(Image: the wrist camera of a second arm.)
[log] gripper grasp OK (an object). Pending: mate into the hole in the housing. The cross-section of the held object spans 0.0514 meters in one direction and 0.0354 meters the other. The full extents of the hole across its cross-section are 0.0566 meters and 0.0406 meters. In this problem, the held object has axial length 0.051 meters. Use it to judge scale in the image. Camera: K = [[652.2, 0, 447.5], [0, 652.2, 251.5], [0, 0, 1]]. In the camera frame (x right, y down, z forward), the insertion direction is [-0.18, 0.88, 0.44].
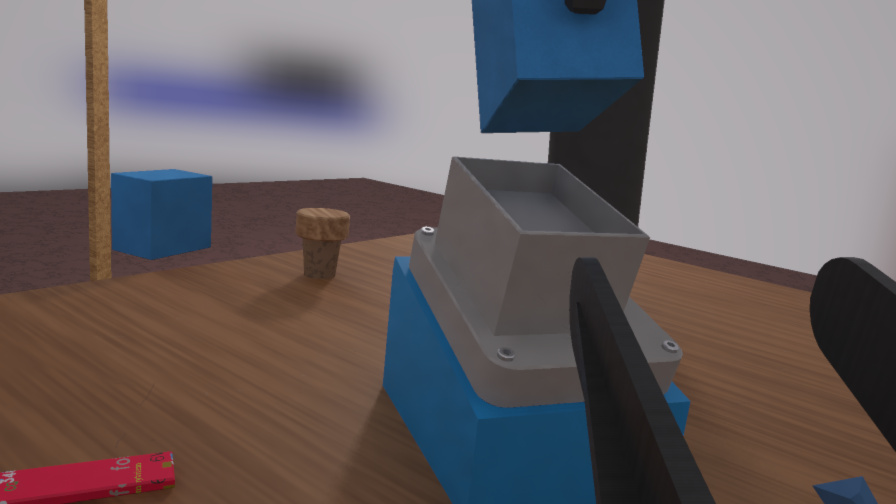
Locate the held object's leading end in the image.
(553, 109)
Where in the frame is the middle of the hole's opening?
(543, 192)
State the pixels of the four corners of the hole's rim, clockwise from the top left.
(456, 157), (558, 164), (644, 234), (523, 230)
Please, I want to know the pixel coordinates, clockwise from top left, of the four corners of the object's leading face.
(518, 80), (642, 79), (579, 131), (482, 133)
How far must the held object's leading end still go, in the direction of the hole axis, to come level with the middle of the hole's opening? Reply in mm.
26.6 mm
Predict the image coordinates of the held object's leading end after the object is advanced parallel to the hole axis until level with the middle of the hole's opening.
(532, 189)
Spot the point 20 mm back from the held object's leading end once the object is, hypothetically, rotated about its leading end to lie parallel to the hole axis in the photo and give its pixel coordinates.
(570, 42)
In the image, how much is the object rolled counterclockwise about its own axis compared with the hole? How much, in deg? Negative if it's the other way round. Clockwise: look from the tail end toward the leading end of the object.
-12
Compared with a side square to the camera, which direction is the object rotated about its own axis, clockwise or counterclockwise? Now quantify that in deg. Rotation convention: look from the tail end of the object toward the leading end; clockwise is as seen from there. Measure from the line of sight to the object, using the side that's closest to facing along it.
19 degrees counterclockwise
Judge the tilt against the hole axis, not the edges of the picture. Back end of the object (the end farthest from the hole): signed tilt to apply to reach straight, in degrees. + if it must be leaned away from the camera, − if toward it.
-30°
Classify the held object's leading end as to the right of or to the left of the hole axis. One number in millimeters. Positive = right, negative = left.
-3.8
